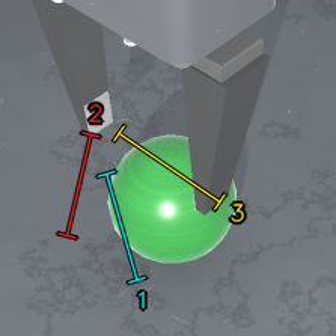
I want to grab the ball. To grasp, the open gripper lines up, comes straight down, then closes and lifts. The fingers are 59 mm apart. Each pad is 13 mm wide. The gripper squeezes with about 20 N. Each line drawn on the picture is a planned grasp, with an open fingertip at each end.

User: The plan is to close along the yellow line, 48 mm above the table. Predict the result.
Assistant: It slips out of the fingers as they lift.
